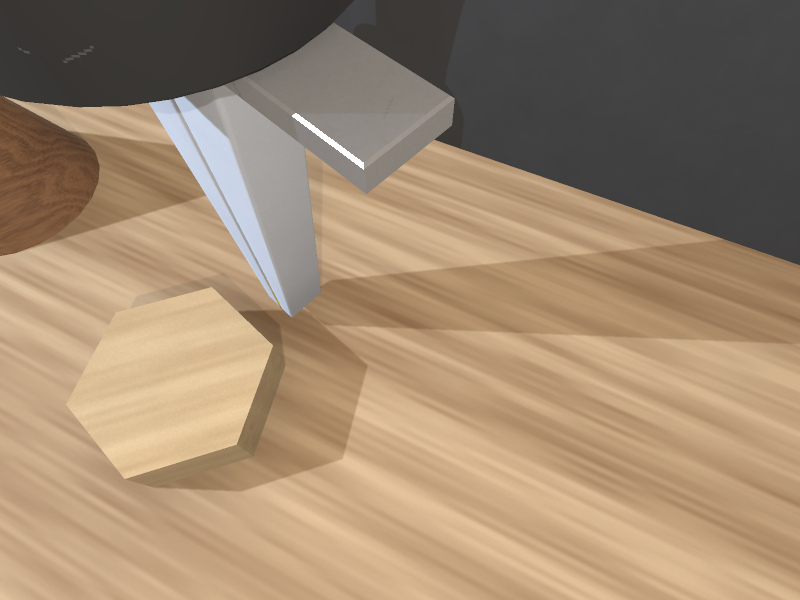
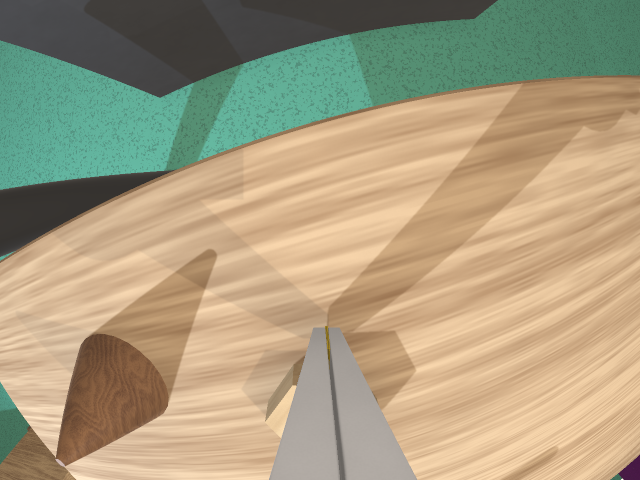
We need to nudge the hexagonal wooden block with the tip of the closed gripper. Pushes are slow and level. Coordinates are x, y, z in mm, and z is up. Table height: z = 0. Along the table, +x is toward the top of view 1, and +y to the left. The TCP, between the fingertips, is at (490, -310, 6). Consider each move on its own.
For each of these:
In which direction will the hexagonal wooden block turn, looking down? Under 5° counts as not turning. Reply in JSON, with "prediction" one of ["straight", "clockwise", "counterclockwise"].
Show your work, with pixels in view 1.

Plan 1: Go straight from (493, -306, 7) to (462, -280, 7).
Center of mass: (183, 383)
Path: (287, 289) to (209, 362)
The line of the push goes through the center of mass.
That leaves almost no lever to turn it.
Answer: {"prediction": "straight"}

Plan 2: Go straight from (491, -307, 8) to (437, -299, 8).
Center of mass: (183, 383)
Path: (289, 292) to (250, 428)
Looking along the push, its line passes 28 mm left of the center of mass.
Pushing on the left turns it clockwise.
Answer: {"prediction": "clockwise"}

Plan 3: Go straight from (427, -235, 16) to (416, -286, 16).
Center of mass: (183, 383)
Path: (44, 452) to (194, 490)
Looking along the push, its line passes 33 mm right of the center of mass.
Pushing on the right turns it counterclockwise.
Answer: {"prediction": "counterclockwise"}
